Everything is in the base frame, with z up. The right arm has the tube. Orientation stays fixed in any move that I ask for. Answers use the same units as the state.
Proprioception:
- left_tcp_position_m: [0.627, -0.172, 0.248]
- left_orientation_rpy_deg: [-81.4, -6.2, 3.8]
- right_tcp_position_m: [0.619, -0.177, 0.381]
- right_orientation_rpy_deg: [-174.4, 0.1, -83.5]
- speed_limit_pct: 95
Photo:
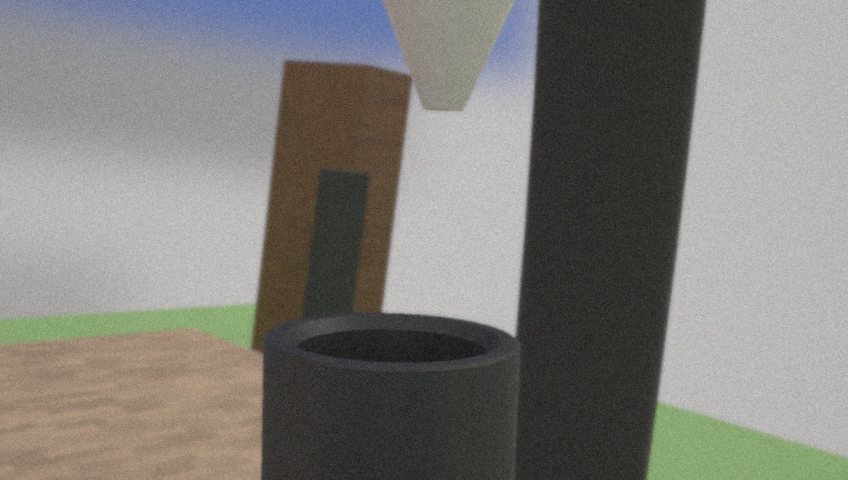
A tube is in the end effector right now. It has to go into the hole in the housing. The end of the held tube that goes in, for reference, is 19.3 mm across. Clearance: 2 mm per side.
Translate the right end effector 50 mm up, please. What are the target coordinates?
[0.619, -0.177, 0.431]
